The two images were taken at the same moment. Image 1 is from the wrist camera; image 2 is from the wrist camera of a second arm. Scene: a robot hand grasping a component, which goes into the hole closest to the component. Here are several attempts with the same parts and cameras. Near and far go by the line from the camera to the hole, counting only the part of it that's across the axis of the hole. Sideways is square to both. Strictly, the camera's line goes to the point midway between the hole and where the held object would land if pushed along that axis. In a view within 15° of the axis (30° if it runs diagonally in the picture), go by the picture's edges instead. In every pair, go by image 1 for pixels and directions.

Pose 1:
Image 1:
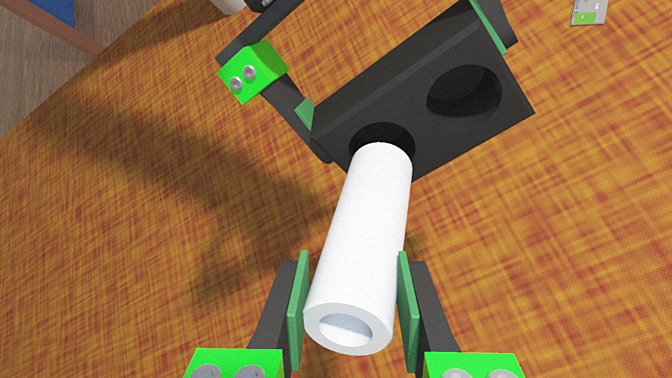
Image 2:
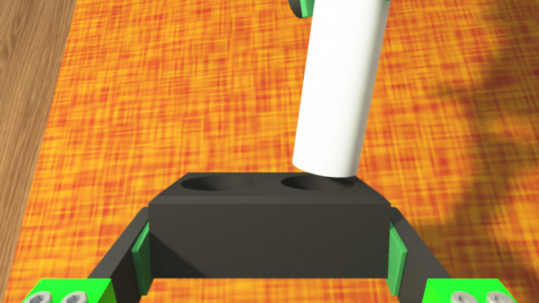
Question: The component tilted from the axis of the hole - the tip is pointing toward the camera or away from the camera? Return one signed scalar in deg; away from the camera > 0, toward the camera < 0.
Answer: 3.4
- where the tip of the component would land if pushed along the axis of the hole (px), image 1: (380, 160)

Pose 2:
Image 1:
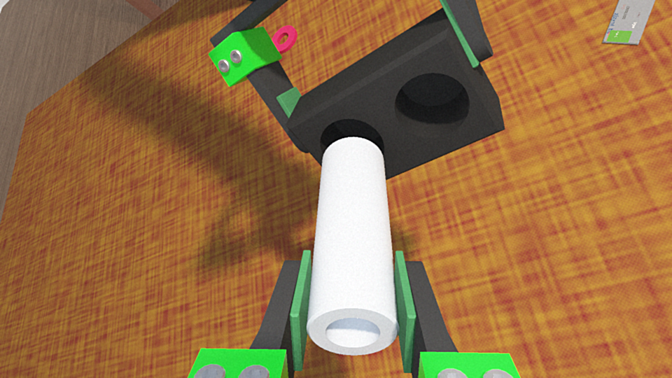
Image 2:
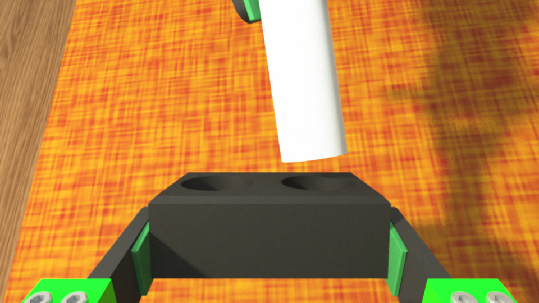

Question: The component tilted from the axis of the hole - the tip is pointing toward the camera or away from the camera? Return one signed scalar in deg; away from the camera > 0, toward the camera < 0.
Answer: 3.1
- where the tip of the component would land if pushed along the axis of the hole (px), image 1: (356, 149)

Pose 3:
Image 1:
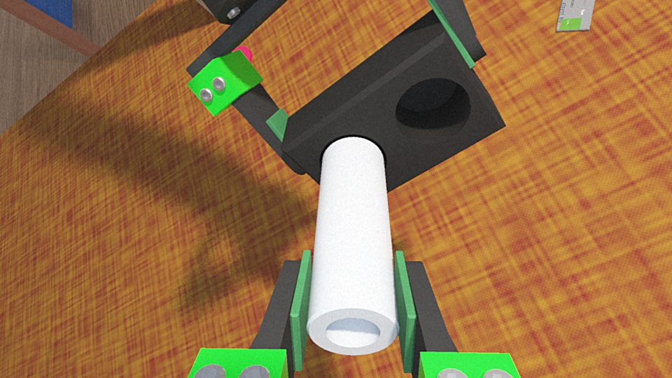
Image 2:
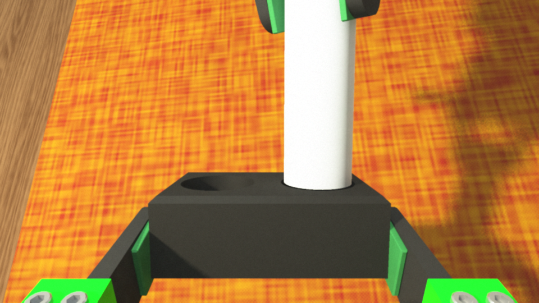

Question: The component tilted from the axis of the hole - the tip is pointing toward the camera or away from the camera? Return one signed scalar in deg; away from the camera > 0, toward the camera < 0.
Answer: 0.0
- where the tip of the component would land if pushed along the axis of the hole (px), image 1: (352, 162)

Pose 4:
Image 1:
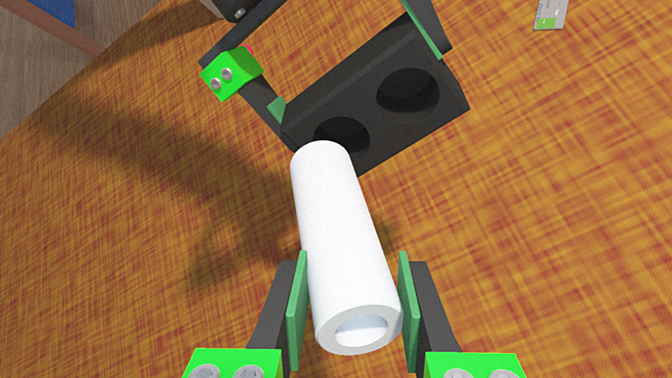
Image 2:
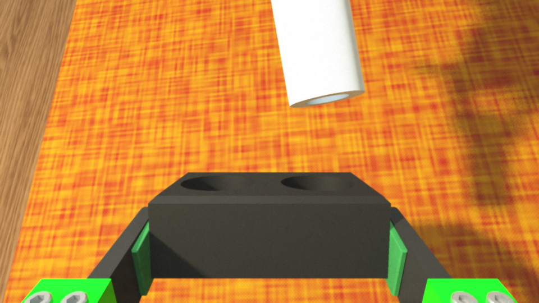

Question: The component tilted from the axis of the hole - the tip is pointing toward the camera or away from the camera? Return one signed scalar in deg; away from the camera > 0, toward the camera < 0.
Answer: 2.0
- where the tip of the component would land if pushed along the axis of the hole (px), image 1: (324, 127)

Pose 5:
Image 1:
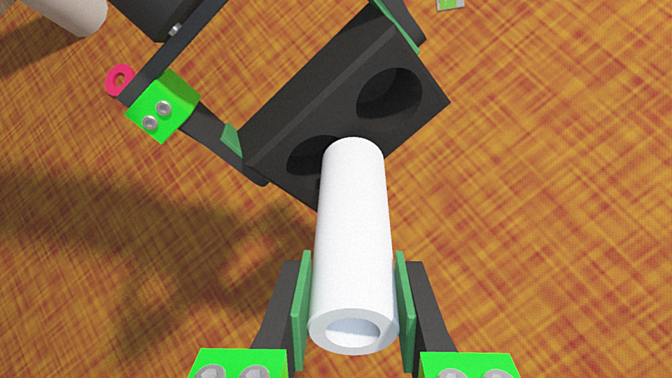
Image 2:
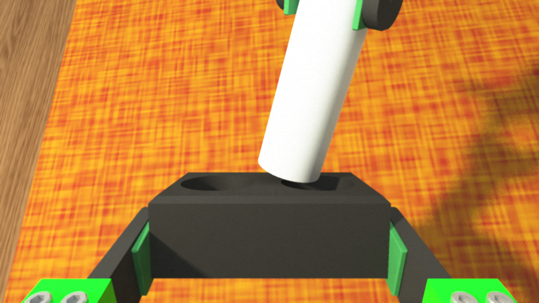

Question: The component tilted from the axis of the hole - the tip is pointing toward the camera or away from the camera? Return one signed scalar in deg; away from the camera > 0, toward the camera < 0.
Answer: 7.7
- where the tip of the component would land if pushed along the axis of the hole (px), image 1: (349, 157)

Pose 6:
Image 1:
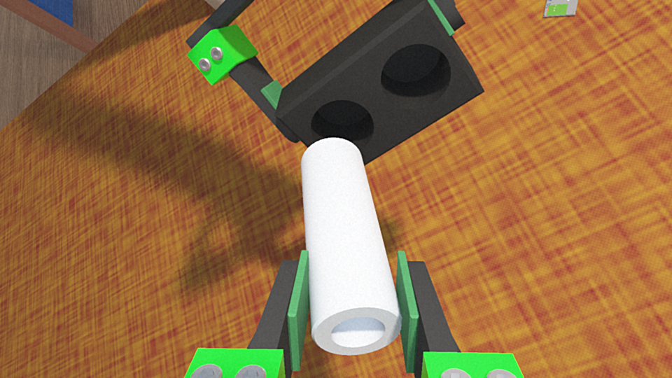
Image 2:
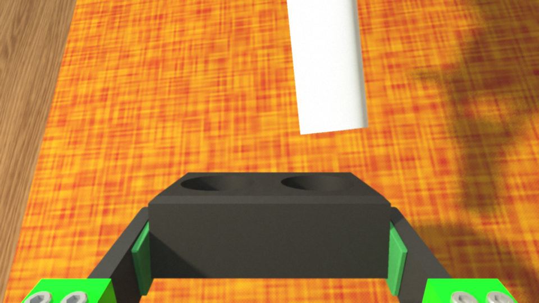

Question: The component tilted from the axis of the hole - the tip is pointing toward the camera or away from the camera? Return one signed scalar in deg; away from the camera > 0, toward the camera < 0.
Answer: 0.5
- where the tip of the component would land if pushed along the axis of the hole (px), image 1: (333, 137)
